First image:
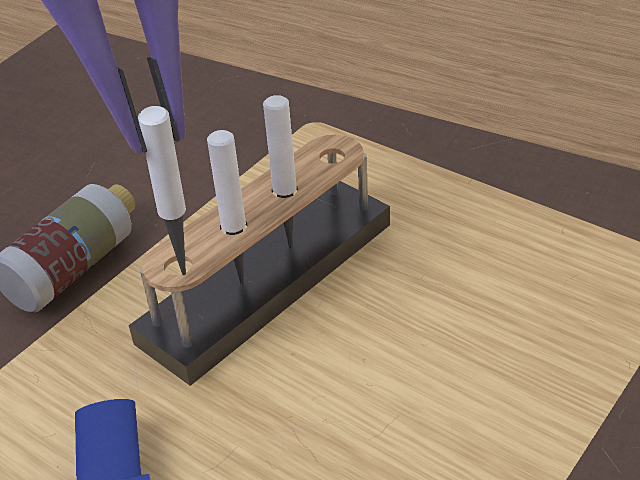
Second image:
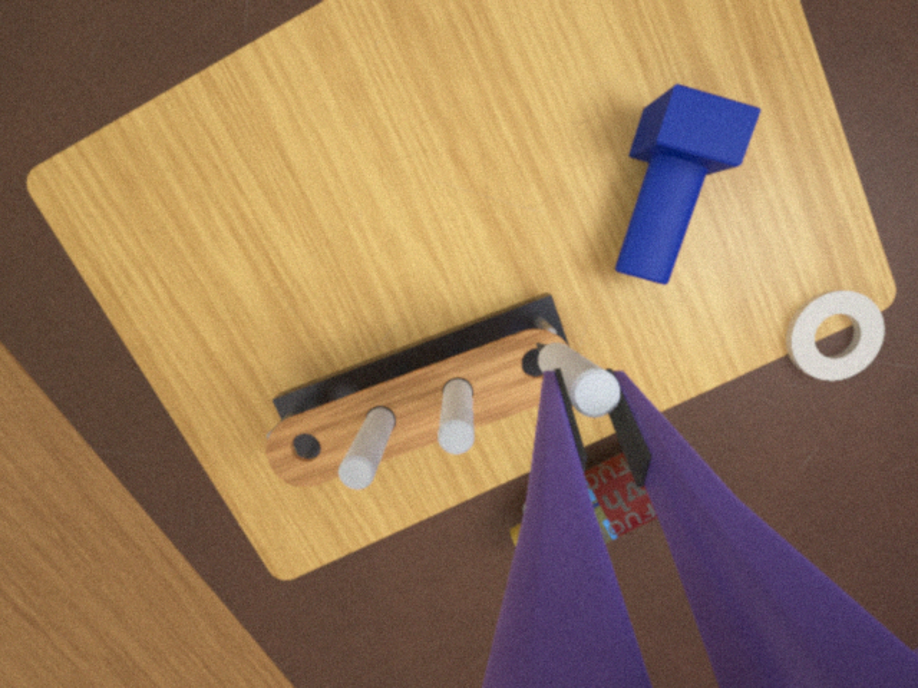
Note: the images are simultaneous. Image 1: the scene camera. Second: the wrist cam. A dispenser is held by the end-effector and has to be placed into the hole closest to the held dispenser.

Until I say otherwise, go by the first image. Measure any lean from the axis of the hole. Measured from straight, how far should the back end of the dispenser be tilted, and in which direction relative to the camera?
4°, away from the camera
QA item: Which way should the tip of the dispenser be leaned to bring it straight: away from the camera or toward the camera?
The tip should be leaned 4° toward the camera.
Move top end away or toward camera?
away
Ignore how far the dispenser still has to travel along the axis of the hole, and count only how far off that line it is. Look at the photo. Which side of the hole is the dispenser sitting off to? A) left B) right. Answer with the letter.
B
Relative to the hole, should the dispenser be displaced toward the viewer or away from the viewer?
Away from the viewer
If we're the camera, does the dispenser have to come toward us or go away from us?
away from us
